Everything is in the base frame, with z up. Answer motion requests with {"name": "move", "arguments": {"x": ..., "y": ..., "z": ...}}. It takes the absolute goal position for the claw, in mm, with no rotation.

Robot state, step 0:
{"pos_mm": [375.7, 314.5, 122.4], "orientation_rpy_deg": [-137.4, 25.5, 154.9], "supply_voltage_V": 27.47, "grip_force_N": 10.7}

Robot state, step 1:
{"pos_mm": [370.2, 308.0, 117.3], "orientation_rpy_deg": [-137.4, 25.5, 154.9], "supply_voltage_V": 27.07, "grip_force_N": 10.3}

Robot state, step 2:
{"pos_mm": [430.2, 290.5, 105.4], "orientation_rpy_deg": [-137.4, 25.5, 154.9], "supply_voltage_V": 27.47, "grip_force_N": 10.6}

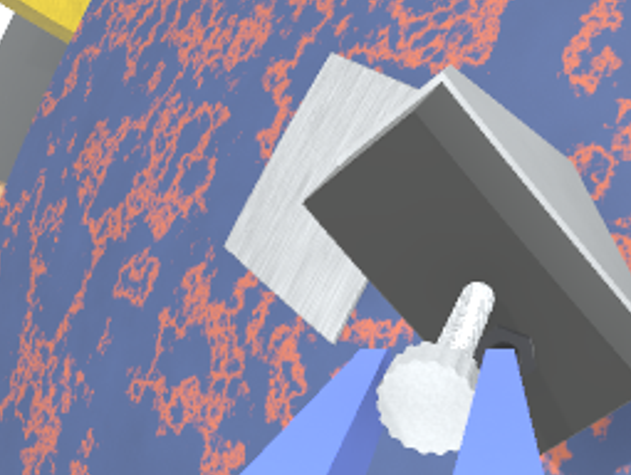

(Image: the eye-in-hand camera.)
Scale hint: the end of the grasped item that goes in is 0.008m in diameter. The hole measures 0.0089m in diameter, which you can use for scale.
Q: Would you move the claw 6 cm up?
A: {"name": "move", "arguments": {"x": 430.2, "y": 290.5, "z": 165.4}}
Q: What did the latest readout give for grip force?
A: 10.6 N
